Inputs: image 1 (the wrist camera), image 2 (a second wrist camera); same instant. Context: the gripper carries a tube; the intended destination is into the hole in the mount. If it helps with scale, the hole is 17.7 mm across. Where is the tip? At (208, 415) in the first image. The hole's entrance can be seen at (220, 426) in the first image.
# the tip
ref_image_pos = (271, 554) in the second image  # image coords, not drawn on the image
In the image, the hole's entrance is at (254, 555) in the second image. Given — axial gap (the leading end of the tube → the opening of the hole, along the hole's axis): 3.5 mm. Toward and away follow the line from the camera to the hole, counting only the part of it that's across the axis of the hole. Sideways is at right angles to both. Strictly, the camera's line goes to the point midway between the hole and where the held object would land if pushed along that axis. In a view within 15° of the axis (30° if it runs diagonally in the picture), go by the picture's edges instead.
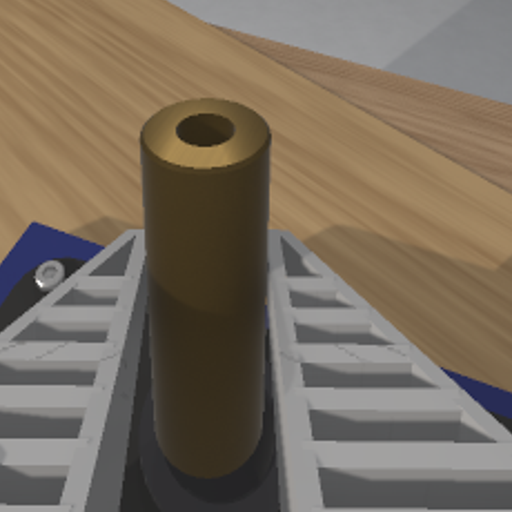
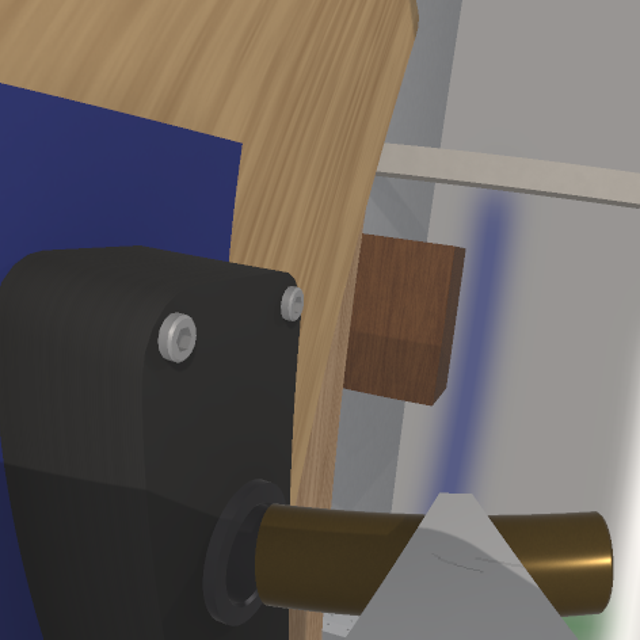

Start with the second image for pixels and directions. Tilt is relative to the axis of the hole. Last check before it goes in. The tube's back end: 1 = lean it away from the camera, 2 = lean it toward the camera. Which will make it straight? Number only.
2
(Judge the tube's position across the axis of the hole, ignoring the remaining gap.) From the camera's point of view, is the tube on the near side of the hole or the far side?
The near side.
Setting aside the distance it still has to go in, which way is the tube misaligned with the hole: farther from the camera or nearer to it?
Nearer
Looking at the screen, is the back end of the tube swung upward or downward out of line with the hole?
upward
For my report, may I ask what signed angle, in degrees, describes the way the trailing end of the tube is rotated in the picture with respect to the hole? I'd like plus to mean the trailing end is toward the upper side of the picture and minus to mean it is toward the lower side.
+11°
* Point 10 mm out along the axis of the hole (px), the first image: (223, 394)
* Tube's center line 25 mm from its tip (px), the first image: (207, 288)
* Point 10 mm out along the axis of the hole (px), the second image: (311, 573)
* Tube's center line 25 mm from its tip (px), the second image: (431, 567)
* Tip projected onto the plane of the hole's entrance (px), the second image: (252, 548)
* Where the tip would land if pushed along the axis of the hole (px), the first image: (207, 426)
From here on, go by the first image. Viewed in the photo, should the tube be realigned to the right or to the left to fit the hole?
Right
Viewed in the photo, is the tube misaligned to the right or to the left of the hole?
Left
